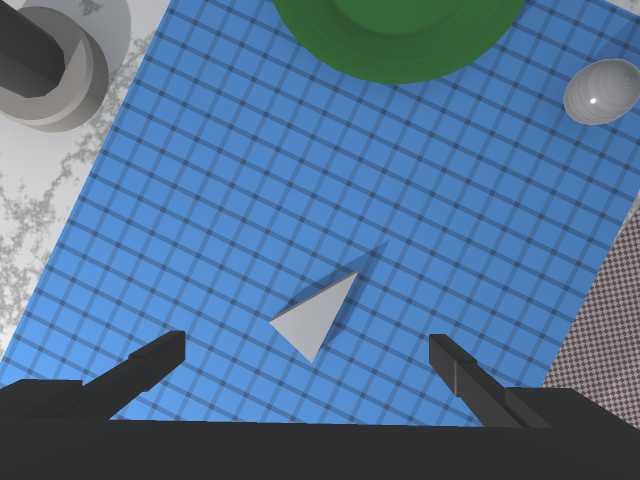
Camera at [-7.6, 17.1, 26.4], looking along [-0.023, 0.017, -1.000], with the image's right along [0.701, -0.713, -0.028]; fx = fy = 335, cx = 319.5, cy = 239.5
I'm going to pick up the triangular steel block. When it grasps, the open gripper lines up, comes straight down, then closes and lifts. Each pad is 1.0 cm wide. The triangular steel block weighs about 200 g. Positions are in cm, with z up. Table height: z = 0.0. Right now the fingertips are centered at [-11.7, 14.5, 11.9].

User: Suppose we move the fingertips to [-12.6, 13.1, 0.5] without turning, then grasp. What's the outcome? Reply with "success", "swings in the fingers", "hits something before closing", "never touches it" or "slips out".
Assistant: success

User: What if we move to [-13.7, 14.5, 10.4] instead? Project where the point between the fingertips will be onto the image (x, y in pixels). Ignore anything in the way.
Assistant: [279, 365]

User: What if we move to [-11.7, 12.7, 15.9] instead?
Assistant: [337, 428]
